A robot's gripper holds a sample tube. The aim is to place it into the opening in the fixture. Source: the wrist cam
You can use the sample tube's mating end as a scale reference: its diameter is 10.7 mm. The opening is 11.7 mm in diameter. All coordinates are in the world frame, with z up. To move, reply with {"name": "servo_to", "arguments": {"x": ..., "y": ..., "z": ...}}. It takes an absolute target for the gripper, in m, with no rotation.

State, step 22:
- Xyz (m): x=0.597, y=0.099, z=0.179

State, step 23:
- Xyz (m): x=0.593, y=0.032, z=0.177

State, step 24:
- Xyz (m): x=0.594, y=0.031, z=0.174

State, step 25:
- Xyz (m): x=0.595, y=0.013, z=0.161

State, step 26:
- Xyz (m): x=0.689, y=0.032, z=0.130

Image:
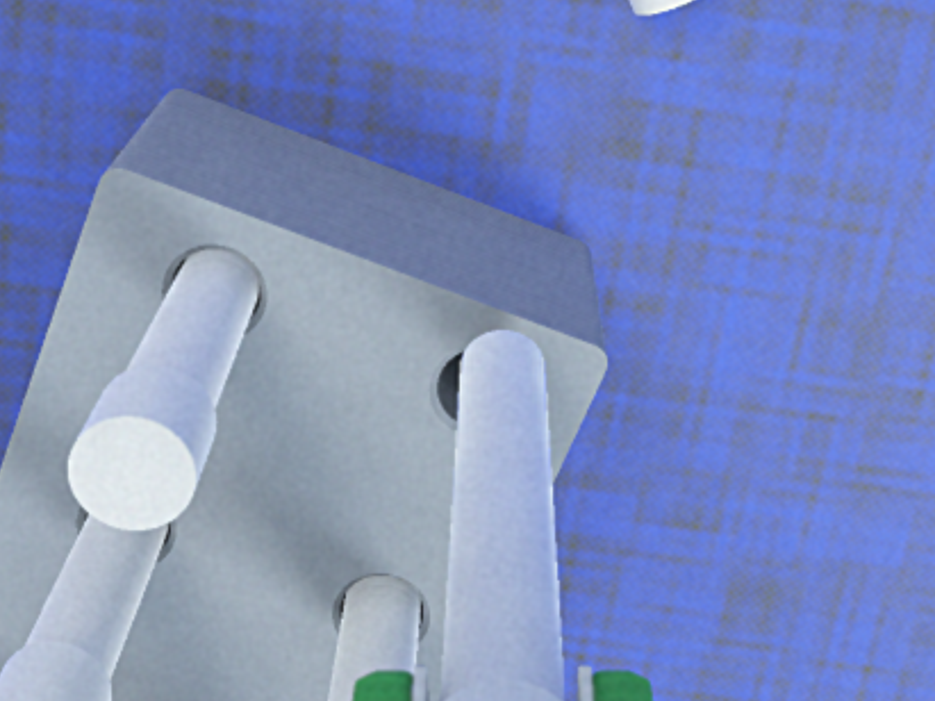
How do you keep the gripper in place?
{"name": "servo_to", "arguments": {"x": 0.689, "y": 0.032, "z": 0.130}}
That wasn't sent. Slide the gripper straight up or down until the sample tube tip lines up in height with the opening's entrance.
{"name": "servo_to", "arguments": {"x": 0.689, "y": 0.032, "z": 0.124}}
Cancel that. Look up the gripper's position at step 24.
x=0.594, y=0.031, z=0.174
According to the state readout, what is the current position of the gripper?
x=0.689, y=0.032, z=0.130
